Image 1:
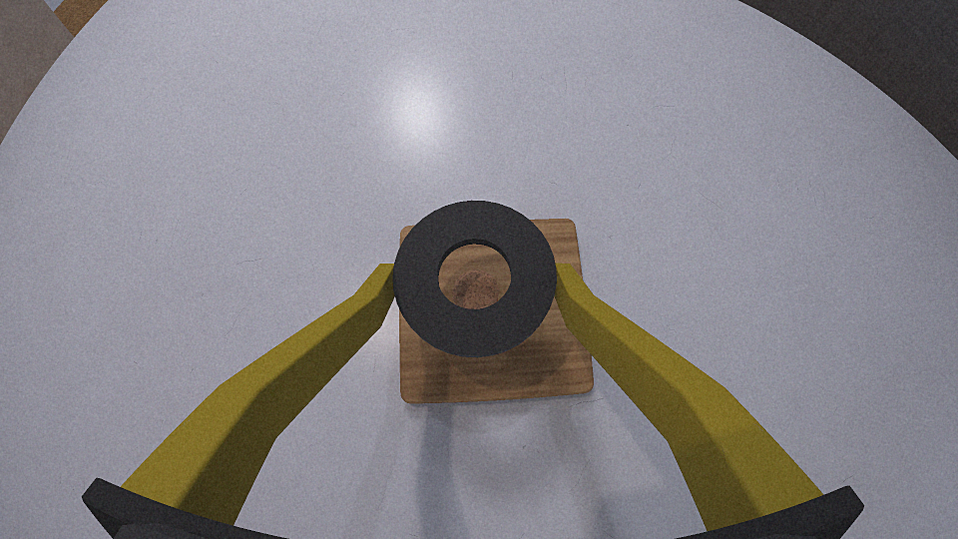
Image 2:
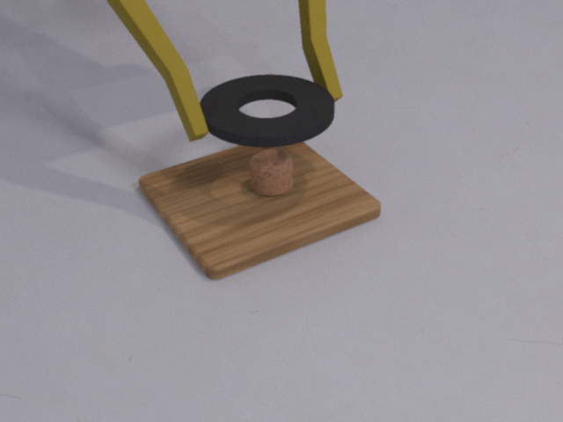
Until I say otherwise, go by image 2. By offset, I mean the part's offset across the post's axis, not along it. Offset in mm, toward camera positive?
-1.0 mm
